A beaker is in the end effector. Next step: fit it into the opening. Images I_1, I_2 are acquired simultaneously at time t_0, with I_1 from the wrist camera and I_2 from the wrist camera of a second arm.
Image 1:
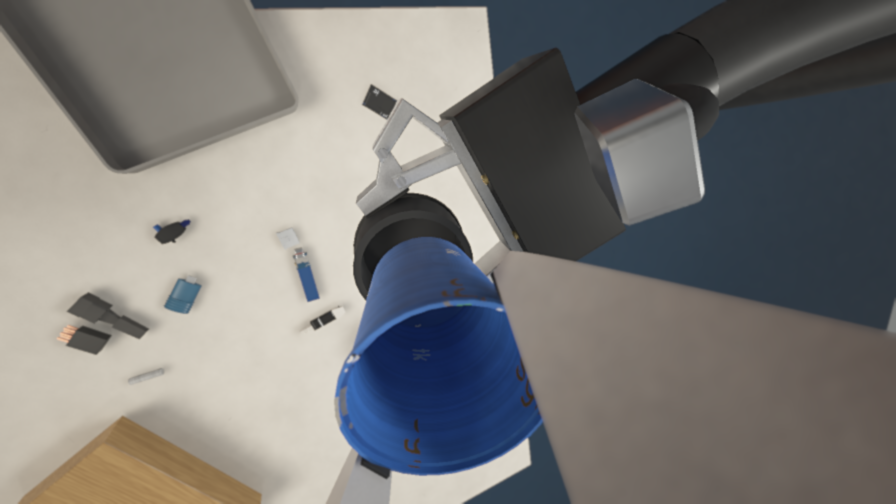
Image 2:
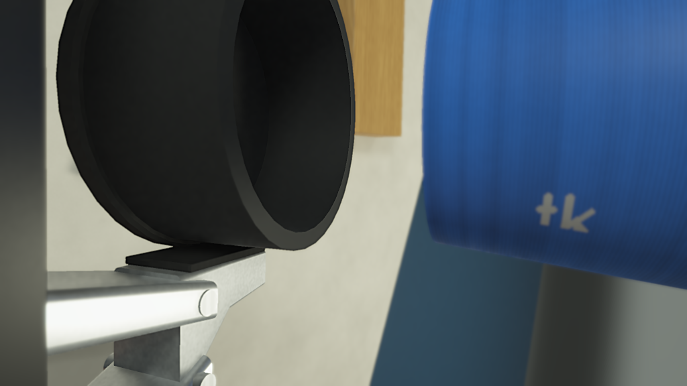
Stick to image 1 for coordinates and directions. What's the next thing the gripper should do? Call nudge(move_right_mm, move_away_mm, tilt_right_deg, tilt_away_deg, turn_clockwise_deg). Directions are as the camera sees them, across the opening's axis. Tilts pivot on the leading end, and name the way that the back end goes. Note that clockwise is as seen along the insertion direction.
nudge(-2.5, 5.5, 0, 0, 0)
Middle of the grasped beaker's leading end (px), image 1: [424, 284]
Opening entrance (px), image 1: [414, 269]
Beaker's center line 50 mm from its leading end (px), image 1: [445, 370]
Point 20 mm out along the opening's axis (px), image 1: [419, 288]
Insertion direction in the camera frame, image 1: [-0.16, -0.40, 0.90]
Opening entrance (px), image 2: [308, 103]
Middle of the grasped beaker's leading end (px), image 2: [443, 118]
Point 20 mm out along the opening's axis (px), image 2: [406, 99]
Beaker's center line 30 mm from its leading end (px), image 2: [651, 115]
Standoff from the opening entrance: 27.4 mm
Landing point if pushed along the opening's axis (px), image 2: [298, 121]
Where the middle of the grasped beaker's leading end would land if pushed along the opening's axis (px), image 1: [417, 258]
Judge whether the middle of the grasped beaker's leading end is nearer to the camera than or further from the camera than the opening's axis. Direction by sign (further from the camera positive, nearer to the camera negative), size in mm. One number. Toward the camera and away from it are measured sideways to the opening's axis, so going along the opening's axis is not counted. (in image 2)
-4.9
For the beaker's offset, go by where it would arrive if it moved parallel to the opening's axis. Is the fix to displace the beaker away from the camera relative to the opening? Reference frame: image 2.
Yes
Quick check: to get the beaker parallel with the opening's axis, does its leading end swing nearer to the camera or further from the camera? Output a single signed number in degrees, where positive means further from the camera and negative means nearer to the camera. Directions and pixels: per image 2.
0
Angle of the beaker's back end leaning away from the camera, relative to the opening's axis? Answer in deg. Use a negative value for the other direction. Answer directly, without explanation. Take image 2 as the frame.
0
